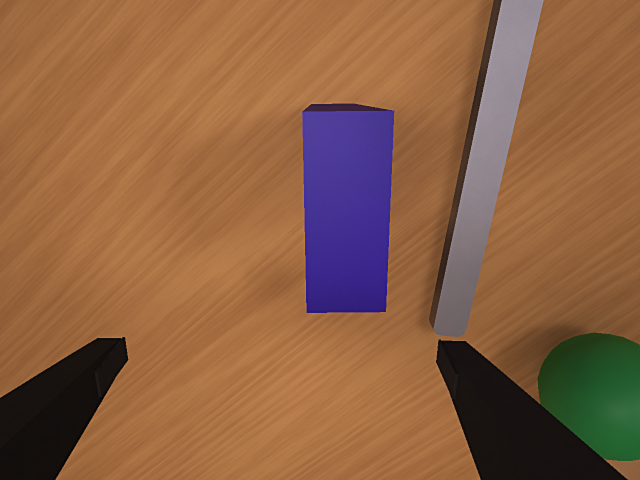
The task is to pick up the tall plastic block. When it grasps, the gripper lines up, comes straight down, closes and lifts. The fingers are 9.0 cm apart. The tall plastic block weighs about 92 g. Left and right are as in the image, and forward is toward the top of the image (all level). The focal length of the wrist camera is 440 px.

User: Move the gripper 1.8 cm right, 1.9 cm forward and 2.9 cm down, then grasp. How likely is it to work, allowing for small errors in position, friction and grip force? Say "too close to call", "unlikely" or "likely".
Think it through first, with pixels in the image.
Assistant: Open fingertips: (206, 253) and (471, 255)
Their height above the table: 6.8 cm
Way in: clear.
The fingers overlap it by 4.4 cm from their tips.
Width at the pads: 1.8 cm
Once gripped, the pads press on it head-on.
Weight: about 92 g
Center of mass: (337, 176), 2.3 cm horizontally from the middle of where it's gripped
The pads can hold that.
Answer: likely
